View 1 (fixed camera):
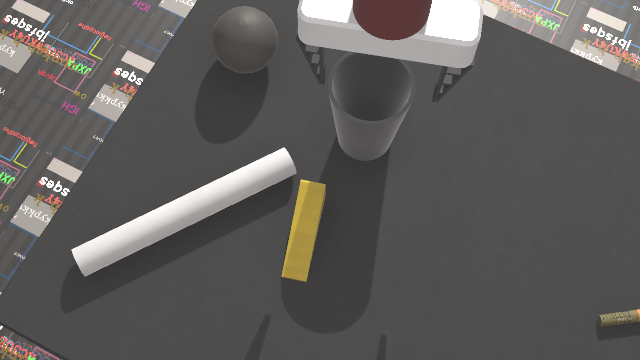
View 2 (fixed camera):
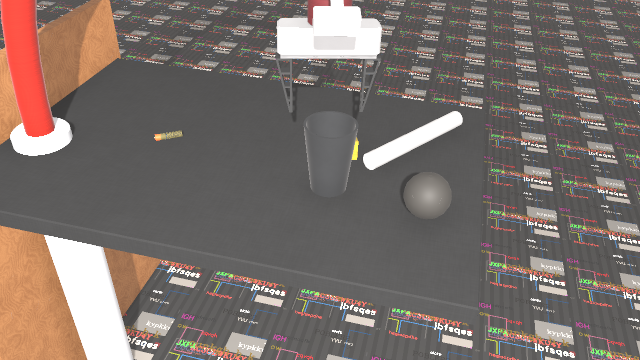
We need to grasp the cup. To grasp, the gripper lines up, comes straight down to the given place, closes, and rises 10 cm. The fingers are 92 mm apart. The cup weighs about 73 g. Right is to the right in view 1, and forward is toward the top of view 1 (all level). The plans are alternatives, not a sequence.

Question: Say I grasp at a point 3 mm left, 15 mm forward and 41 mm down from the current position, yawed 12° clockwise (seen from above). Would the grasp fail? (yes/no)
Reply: no

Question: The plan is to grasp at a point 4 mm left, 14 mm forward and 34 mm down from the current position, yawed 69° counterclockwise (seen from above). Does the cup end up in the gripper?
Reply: Yes.

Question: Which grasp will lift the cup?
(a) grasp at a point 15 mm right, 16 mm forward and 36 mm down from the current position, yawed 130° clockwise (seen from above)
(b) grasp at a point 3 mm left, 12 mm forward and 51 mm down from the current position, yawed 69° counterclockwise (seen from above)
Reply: (b)
